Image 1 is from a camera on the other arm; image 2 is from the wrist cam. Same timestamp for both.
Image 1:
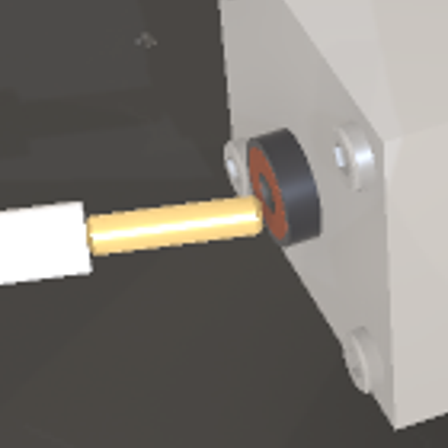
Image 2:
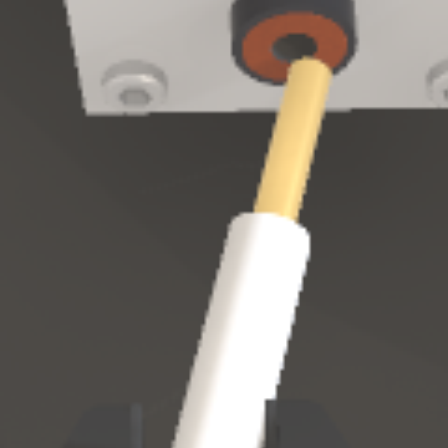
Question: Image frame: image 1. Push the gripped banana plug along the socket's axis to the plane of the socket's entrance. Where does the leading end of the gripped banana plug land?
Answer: (274, 210)
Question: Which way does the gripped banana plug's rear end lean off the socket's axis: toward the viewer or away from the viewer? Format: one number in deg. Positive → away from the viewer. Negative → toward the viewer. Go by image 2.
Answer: -1
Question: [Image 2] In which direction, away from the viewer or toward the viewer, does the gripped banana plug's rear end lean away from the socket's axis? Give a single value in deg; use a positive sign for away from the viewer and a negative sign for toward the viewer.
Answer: -1
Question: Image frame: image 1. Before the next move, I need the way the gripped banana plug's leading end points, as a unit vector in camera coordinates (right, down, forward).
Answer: [0.99, -0.13, 0.07]
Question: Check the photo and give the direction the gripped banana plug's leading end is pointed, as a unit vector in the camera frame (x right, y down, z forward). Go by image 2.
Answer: [0.22, -0.93, 0.28]
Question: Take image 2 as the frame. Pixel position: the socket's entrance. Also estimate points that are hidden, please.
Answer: (294, 48)
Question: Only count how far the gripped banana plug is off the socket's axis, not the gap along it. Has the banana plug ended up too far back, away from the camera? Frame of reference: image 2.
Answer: Yes
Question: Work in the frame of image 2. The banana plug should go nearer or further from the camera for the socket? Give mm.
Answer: Nearer, 1.2 mm.
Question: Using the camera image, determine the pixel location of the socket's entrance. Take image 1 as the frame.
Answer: (267, 193)
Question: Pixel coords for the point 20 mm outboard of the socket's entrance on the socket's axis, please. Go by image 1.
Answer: (83, 250)
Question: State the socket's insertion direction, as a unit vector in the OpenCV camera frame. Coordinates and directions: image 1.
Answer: [0.92, -0.31, 0.25]
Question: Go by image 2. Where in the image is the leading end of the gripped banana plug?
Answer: (312, 67)
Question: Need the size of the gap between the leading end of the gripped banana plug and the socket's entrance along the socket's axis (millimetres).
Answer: 1.4
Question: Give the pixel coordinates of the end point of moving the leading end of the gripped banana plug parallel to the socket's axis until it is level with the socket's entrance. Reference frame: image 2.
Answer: (311, 54)
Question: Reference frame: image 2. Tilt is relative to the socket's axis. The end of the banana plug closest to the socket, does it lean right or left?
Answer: It leans right.
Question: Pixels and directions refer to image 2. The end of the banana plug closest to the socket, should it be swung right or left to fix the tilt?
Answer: It should be swung left.
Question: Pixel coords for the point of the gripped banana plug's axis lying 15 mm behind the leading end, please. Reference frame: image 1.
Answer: (115, 232)
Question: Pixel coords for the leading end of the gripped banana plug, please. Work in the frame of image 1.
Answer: (261, 214)
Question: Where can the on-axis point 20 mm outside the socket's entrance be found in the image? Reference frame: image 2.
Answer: (306, 240)
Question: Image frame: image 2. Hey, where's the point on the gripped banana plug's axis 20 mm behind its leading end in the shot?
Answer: (265, 254)
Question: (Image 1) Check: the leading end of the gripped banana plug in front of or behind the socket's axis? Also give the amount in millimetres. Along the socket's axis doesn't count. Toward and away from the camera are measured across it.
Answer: 0.6 mm in front
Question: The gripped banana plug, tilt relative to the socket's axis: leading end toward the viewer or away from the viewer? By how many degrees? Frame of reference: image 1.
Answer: 11° toward
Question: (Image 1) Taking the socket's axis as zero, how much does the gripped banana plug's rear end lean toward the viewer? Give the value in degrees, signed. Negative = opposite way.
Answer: -11
